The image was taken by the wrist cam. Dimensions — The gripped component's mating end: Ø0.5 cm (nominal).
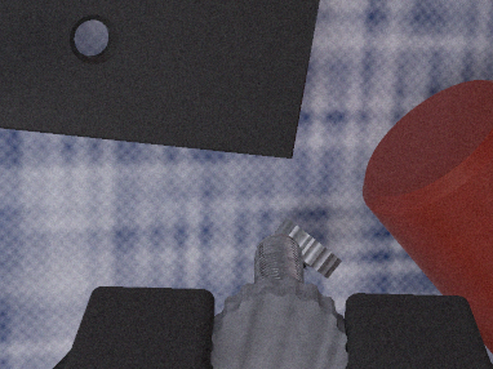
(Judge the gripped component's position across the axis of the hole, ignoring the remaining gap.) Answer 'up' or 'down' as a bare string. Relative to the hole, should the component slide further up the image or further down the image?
up

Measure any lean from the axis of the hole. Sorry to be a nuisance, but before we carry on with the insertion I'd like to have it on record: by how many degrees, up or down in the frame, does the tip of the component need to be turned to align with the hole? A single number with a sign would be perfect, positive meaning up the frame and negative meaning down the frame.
-3°

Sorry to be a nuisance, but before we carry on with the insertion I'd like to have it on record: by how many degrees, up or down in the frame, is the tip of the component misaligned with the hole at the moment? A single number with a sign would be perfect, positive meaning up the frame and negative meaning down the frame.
+3°

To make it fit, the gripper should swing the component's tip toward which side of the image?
Left

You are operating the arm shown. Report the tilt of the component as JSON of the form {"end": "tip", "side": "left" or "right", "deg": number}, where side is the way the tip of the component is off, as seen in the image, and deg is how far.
{"end": "tip", "side": "right", "deg": 19}

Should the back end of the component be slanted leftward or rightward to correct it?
It should be slanted rightward.

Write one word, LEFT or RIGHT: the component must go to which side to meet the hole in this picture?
LEFT

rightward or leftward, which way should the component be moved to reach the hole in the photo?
leftward
